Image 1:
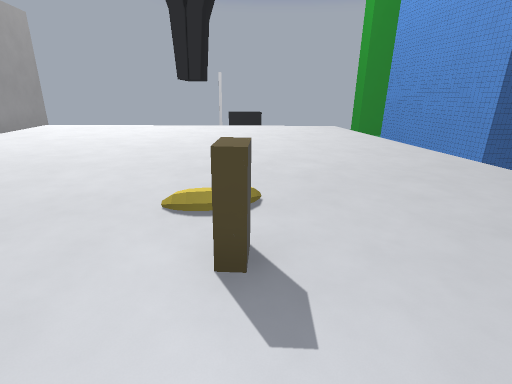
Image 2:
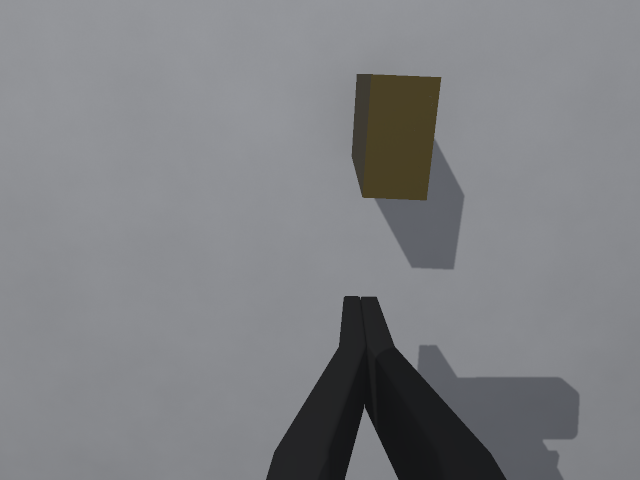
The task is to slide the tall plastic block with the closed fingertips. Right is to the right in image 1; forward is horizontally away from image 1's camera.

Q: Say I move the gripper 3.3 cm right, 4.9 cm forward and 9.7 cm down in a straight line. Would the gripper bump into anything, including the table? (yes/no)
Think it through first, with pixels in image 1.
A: Path of the gripper's tip: [193, 80] to [256, 222]
Height above the table: 13.0 cm to 3.3 cm
After 5.1 cm, a finger hits the tall plastic block at [238, 146].
Answer: yes
